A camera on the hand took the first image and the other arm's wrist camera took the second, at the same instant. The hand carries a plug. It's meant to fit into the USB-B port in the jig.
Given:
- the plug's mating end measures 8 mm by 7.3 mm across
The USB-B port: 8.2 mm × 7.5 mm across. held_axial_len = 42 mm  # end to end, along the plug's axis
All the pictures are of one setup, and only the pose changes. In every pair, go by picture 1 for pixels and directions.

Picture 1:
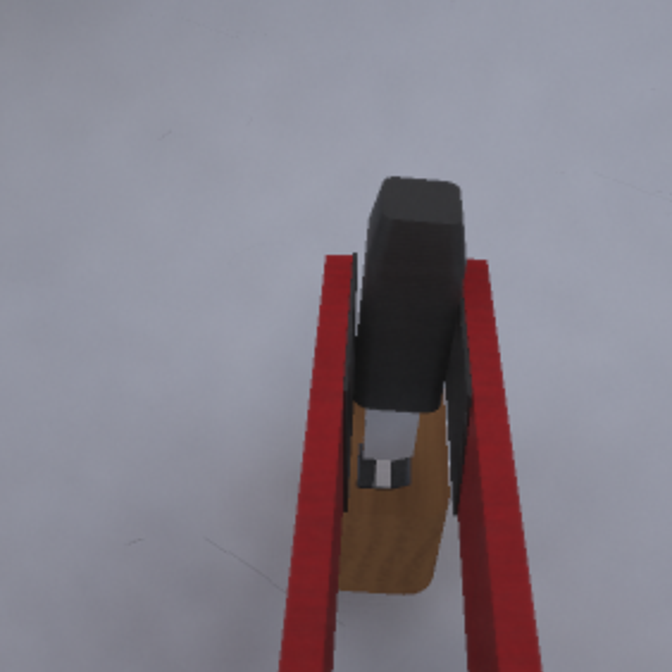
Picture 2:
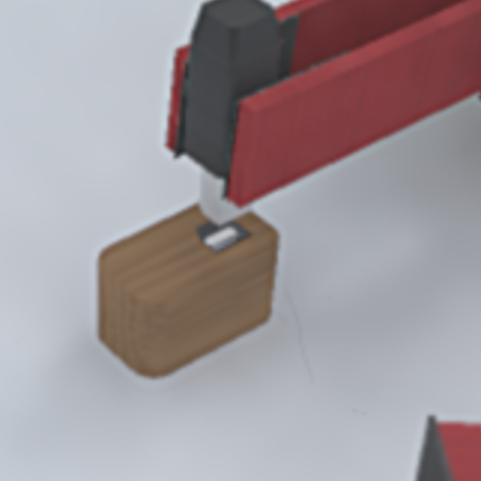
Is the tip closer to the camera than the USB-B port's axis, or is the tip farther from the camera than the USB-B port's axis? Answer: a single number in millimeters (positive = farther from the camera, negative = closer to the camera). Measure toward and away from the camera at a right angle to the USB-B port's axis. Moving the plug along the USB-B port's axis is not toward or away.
0
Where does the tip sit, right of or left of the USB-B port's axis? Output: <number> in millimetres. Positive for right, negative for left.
0
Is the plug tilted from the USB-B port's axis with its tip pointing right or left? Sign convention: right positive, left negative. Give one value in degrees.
0

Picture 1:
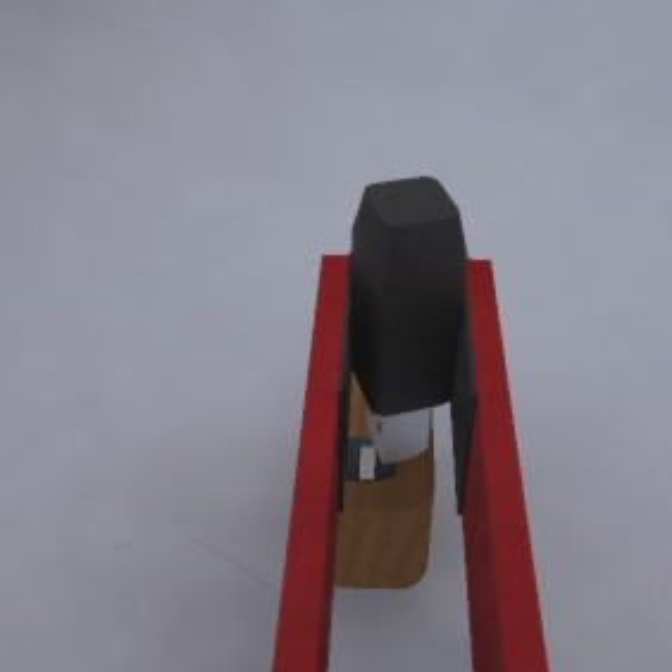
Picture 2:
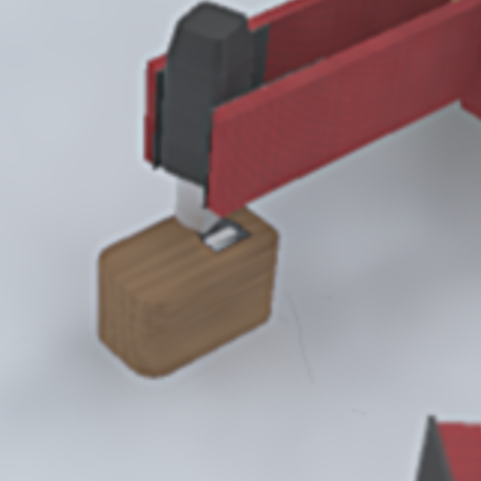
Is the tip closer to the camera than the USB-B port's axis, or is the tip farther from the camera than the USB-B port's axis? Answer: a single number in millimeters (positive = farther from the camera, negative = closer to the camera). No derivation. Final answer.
2
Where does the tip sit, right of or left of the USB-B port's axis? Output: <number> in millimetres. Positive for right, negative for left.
4
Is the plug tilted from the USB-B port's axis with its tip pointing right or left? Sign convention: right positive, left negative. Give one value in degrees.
0

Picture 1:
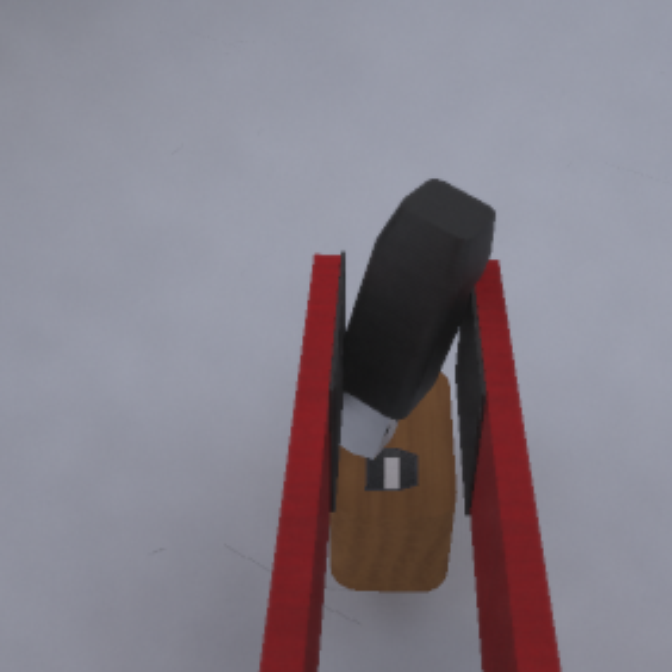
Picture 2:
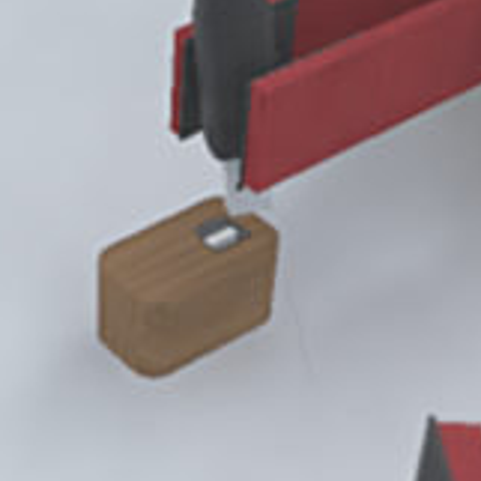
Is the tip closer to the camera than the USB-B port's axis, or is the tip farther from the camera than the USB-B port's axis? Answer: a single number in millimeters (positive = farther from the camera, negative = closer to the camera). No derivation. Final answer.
-2
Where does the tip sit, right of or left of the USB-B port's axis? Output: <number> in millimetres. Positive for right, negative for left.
-5
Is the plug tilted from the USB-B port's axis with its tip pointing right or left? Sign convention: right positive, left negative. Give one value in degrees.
-14

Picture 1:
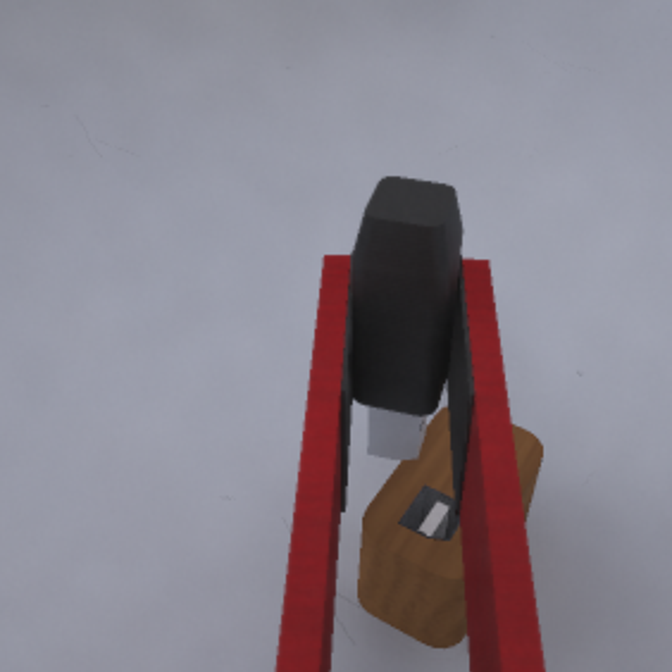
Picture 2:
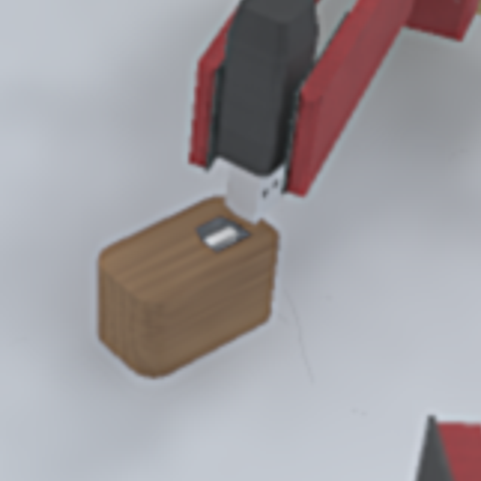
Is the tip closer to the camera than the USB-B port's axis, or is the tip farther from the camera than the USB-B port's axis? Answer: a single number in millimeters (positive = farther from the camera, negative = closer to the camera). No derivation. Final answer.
3
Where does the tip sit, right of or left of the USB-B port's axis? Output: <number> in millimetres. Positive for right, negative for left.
-7
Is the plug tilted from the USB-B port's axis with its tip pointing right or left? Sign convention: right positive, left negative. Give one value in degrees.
2
